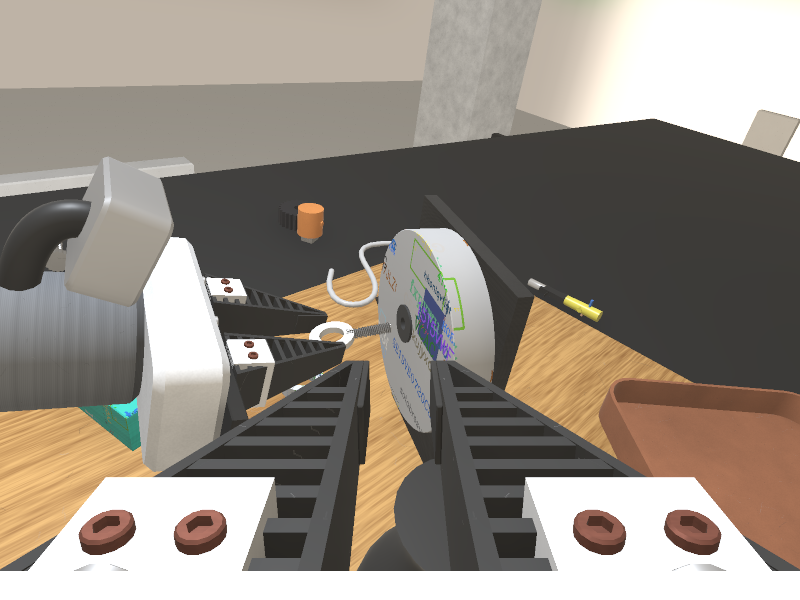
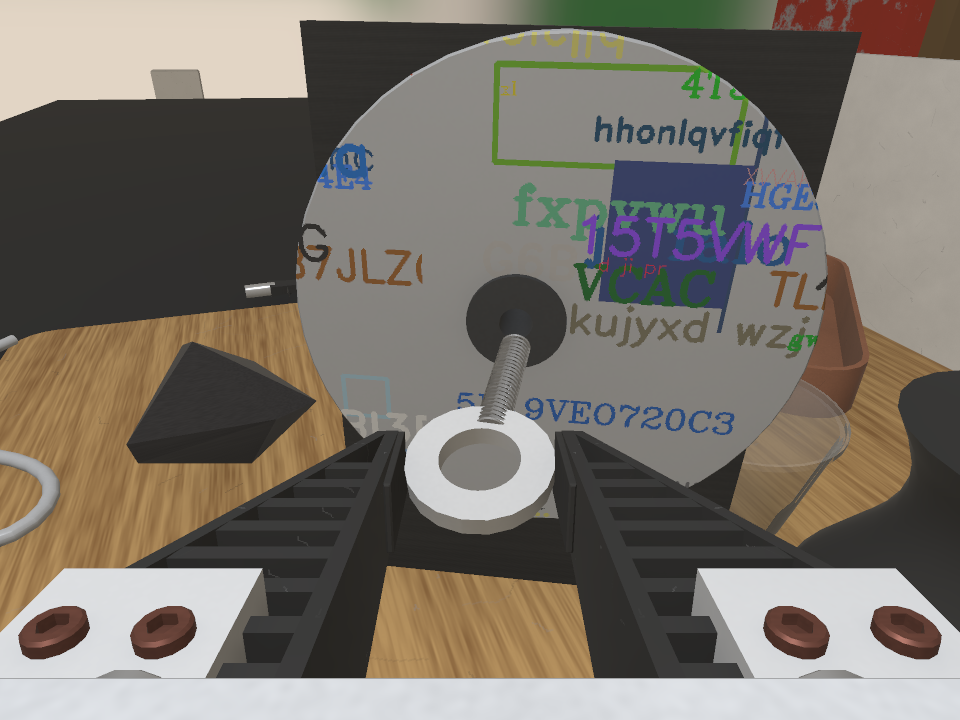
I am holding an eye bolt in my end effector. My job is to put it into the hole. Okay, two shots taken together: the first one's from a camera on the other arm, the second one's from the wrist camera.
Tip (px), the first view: [390, 327]
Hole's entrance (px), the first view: [402, 323]
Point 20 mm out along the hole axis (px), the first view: [366, 326]
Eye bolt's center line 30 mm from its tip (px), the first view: [334, 337]
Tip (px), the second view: [515, 345]
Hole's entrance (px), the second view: [515, 324]
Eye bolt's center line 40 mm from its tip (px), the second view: [466, 511]
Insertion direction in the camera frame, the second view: [0.11, -0.48, 0.87]
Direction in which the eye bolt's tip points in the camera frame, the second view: [0.22, -0.62, 0.75]
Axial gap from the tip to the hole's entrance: 7.0 mm
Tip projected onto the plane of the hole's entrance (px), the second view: [518, 329]
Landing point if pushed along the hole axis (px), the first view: [402, 326]
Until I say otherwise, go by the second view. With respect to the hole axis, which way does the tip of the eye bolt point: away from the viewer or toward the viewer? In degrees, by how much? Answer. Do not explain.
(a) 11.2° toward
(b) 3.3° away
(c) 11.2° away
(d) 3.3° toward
a
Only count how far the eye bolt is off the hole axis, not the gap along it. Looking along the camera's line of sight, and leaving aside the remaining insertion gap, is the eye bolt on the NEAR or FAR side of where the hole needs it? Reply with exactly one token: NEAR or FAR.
FAR
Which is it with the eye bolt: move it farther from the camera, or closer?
Move it closer to the camera, 1.2 mm.
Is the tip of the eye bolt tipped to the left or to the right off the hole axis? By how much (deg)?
Right, 5.4°
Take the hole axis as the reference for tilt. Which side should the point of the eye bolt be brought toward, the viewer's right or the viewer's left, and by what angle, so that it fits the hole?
The viewer's left, 5.4°
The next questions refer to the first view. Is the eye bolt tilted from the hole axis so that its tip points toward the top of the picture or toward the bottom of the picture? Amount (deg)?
Up, 4.6°
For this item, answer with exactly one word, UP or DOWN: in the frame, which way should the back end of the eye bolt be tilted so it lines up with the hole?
UP
